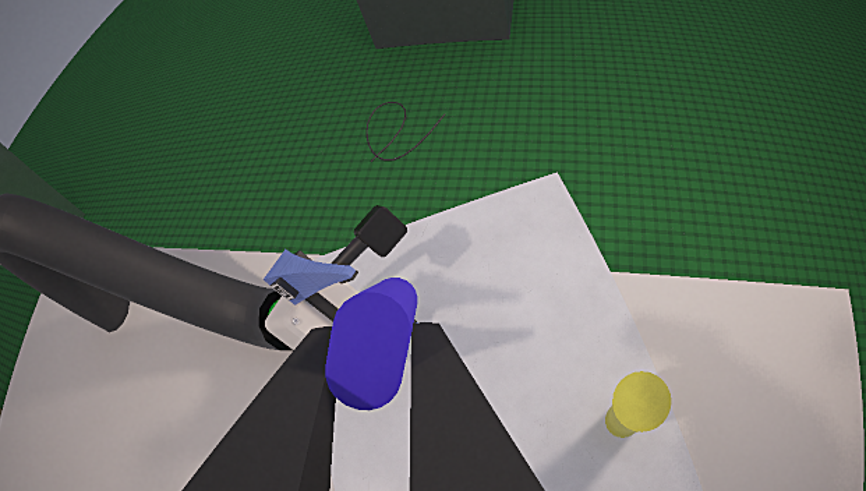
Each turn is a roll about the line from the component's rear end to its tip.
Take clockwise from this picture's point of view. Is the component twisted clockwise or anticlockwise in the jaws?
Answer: clockwise
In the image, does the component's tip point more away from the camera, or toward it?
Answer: away
